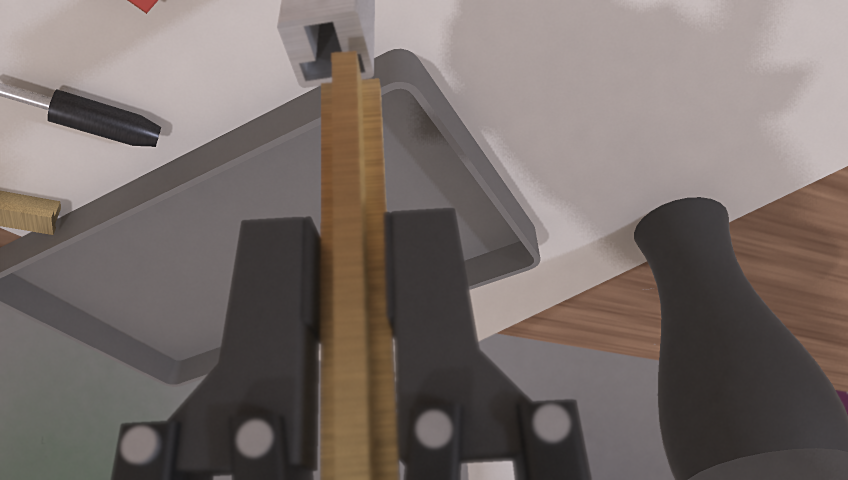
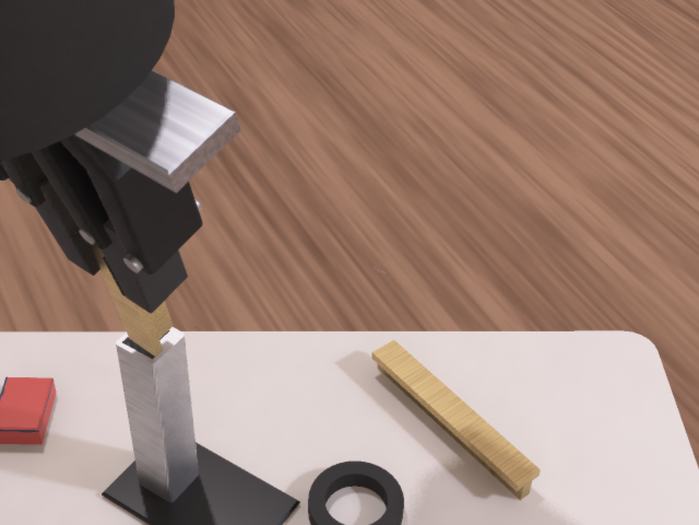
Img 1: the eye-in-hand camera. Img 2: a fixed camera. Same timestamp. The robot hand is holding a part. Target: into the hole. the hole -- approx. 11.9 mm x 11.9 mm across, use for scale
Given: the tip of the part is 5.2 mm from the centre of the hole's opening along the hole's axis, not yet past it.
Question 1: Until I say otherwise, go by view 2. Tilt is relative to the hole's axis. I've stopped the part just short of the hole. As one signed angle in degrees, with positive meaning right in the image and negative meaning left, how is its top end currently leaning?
-8.0°
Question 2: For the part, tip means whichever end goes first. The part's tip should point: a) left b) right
a
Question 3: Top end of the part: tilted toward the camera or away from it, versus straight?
Toward
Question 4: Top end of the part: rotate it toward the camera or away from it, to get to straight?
Away
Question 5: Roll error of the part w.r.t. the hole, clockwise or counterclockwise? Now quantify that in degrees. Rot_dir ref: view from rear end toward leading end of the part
clockwise, 6.0°
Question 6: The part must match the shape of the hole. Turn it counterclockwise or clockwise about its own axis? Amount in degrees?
counterclockwise, 6.0°
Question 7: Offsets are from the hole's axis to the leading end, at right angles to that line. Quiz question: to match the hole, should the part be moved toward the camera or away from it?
Away from it
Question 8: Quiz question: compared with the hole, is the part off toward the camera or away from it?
Toward it
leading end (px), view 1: (348, 72)
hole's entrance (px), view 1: (327, 51)
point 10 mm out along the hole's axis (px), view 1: (324, 86)
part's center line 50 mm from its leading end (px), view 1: (354, 334)
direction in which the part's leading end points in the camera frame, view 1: [-0.07, -0.89, 0.45]
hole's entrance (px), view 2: (150, 338)
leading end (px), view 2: (155, 334)
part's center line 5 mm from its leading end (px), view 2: (151, 324)
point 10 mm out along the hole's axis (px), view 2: (147, 314)
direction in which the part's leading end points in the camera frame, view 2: [0.07, 0.62, 0.78]
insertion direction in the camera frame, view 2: [-0.03, 0.75, 0.66]
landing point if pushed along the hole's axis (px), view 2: (156, 347)
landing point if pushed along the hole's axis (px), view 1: (349, 55)
